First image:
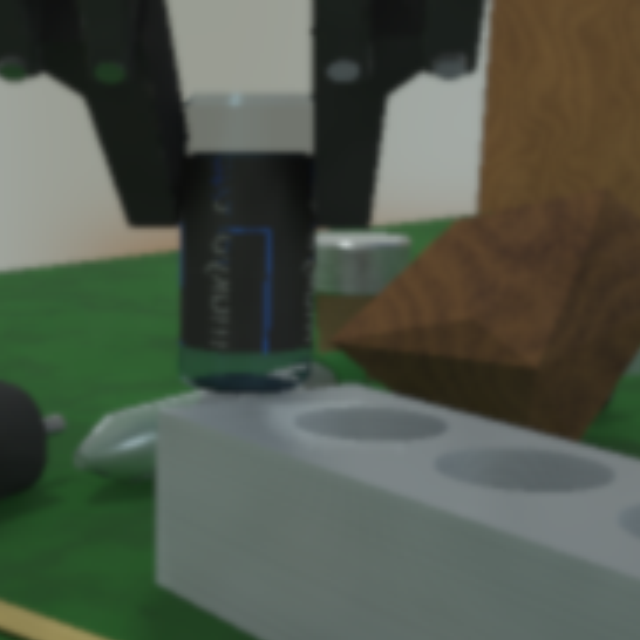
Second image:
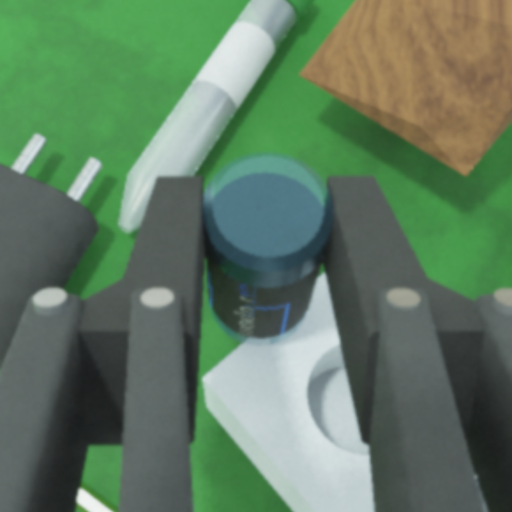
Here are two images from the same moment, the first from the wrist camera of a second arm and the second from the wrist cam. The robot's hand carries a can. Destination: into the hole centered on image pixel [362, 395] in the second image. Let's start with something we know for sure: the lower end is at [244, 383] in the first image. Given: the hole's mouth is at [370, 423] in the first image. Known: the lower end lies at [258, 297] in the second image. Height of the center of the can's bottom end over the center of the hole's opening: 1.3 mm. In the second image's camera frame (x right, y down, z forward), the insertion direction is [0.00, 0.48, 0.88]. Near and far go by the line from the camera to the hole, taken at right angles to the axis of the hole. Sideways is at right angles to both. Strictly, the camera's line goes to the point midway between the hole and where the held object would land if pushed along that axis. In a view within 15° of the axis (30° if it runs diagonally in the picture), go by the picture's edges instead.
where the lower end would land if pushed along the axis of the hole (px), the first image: [243, 390]
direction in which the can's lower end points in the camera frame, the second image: [0.00, 0.48, 0.88]
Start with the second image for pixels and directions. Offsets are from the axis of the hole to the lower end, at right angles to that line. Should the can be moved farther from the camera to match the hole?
No
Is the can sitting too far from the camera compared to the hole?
Yes
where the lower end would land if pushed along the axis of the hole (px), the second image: [258, 299]
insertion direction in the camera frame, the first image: [0.00, 0.96, 0.27]
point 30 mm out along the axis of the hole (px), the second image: [385, 362]
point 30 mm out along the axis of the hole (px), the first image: [379, 242]
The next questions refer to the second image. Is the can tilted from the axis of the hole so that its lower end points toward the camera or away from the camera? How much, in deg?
0°
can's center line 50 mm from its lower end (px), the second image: [267, 209]
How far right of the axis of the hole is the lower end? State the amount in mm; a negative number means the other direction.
-30
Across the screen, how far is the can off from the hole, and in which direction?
30 mm to the left
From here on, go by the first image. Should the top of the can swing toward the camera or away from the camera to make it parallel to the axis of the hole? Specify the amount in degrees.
0°
